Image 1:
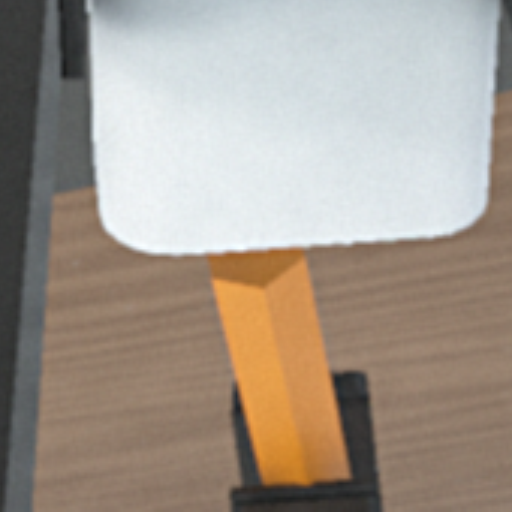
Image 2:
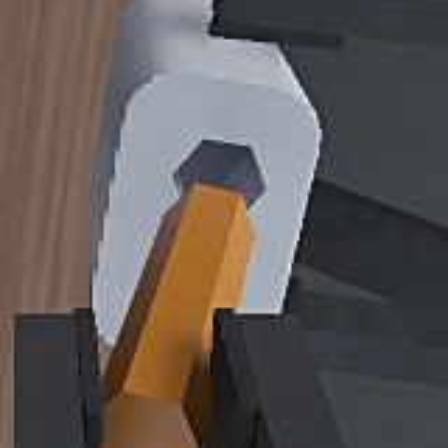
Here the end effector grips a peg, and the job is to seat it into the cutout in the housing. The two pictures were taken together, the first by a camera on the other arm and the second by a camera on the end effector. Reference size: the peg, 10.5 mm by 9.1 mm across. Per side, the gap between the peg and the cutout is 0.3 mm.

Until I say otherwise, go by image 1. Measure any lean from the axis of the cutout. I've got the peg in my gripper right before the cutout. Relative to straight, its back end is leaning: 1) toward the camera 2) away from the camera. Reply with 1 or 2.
2

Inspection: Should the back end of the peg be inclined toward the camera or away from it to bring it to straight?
The back end should be inclined 12° toward the camera.

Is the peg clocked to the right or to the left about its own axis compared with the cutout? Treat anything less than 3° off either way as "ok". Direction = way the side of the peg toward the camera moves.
ok
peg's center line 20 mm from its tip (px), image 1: [284, 382]
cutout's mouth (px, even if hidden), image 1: [228, 183]
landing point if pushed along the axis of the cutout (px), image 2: [204, 201]
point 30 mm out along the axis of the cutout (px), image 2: [242, 272]
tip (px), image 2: [209, 224]
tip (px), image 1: [253, 247]

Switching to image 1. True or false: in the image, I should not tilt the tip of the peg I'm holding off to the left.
True
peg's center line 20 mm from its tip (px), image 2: [181, 315]

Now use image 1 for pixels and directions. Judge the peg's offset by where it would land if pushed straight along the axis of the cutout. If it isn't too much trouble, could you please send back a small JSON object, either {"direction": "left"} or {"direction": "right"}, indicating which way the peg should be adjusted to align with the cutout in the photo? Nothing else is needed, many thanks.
{"direction": "left"}
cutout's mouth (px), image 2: [219, 182]
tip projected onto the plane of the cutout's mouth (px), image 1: [253, 174]

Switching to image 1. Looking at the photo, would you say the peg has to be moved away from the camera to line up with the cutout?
No

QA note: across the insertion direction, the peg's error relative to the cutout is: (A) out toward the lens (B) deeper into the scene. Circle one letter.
B

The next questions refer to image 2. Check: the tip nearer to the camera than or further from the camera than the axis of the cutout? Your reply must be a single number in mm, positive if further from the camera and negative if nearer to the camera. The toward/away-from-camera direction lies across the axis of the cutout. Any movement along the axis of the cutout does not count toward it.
1.9

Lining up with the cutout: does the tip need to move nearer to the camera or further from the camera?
nearer
